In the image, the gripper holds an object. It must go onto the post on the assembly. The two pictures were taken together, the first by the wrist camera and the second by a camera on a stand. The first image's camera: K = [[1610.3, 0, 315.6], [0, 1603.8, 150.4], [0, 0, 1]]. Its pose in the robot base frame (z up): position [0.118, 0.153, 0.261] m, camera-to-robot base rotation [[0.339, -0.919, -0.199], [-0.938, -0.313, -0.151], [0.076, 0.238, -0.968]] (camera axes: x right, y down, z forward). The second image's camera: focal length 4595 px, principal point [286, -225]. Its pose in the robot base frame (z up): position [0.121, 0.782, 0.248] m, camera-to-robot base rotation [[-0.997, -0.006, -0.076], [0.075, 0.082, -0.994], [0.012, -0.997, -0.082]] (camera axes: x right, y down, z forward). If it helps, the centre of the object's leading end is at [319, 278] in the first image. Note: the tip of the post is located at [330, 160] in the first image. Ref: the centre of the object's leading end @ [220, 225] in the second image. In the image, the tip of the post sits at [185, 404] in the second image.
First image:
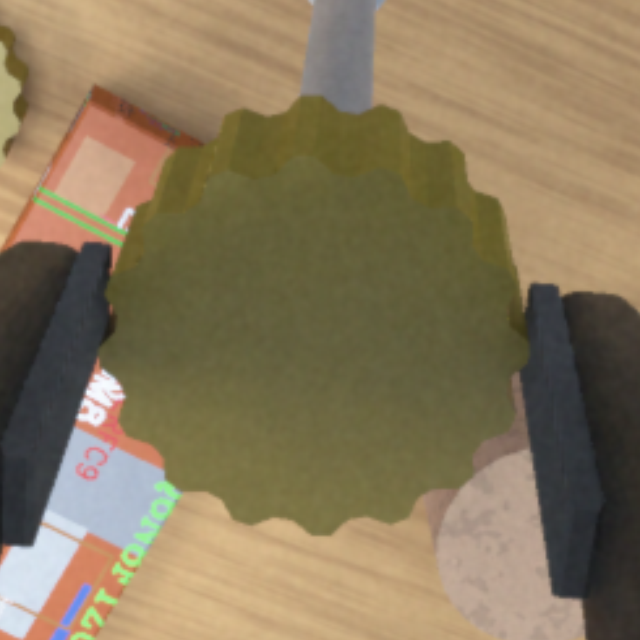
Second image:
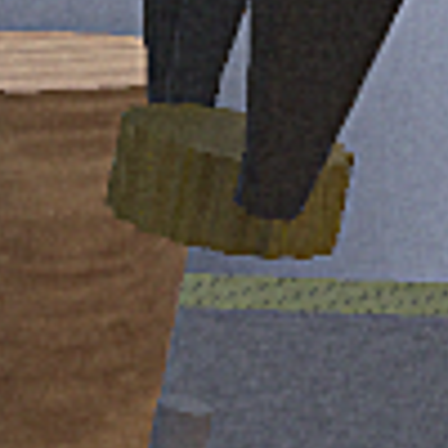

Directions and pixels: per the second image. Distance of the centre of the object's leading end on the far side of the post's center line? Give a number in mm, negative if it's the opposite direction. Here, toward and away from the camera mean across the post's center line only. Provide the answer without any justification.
0.0
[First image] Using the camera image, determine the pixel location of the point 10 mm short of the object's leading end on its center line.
[314, 333]
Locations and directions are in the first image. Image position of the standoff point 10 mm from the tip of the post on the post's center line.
[326, 199]
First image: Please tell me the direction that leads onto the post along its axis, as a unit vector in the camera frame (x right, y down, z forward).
[0.04, -0.37, 0.93]
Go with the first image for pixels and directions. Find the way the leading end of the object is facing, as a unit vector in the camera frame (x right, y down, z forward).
[0.04, -0.37, 0.93]
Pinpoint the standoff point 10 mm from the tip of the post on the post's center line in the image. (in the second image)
[198, 338]
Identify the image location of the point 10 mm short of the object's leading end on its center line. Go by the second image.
[233, 158]
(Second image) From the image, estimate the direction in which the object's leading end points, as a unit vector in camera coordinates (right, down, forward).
[-0.19, 0.97, 0.13]
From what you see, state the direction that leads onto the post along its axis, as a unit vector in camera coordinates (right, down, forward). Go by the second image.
[-0.19, 0.97, 0.13]
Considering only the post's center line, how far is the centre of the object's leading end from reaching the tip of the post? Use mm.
27.0 mm
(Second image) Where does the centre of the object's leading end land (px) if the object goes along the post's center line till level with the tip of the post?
[185, 404]
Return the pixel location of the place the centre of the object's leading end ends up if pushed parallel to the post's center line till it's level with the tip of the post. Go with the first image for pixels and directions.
[330, 160]
